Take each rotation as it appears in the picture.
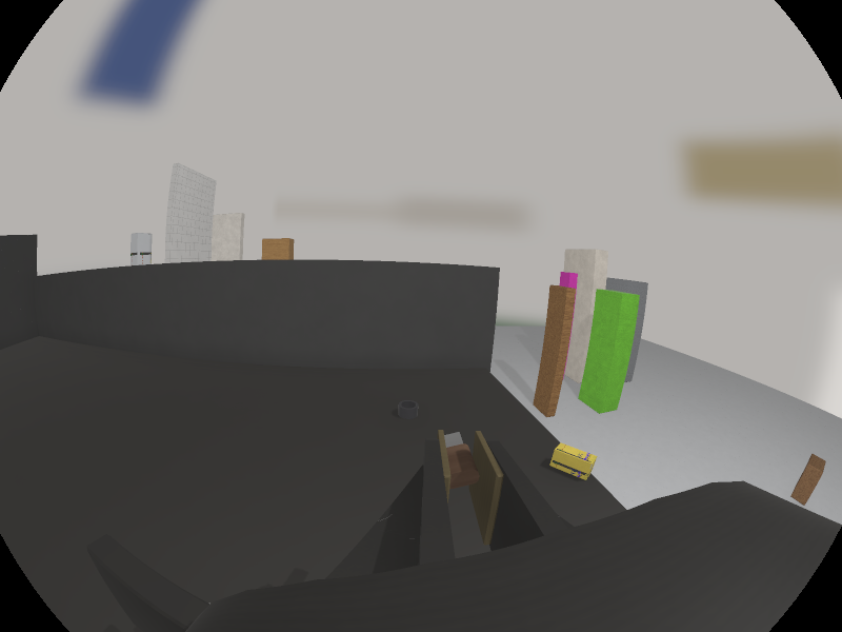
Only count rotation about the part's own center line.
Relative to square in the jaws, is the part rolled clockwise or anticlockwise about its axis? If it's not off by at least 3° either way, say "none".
anticlockwise
